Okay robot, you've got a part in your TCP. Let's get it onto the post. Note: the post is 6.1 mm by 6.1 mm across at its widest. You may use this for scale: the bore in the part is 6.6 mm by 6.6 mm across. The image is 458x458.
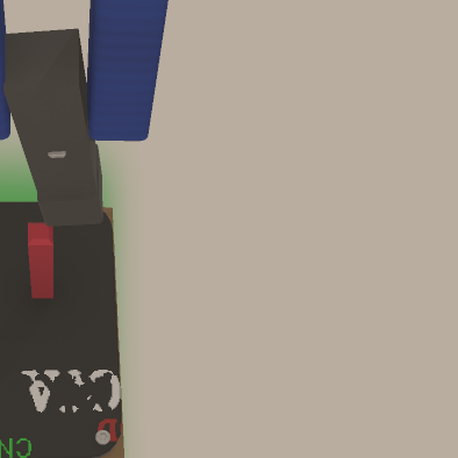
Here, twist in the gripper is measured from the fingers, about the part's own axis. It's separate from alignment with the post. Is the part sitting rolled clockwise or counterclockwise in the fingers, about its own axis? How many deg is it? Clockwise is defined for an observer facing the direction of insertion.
clockwise, 1 degree
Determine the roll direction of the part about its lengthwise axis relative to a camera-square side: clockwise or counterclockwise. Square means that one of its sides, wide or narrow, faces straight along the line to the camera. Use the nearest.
clockwise
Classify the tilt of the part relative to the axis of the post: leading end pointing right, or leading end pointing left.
right
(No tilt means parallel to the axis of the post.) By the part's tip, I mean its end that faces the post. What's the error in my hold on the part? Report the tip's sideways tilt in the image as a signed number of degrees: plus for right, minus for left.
8°
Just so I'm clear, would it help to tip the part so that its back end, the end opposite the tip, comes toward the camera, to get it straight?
No
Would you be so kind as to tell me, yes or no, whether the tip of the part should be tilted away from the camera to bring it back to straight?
No
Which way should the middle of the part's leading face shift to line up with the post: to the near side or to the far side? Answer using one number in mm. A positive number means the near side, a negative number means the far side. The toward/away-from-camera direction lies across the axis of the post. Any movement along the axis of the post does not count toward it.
+5.7
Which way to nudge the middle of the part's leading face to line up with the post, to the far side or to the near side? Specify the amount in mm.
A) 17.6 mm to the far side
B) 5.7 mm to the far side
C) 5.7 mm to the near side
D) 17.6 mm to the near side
C
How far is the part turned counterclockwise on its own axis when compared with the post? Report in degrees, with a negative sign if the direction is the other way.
-1
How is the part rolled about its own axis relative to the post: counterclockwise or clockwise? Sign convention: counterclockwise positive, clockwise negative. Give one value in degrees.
-1
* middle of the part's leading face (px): [73, 199]
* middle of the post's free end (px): [40, 231]
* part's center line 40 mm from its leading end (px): [47, 86]
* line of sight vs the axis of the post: 30 degrees
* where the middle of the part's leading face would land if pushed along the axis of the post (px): [73, 211]
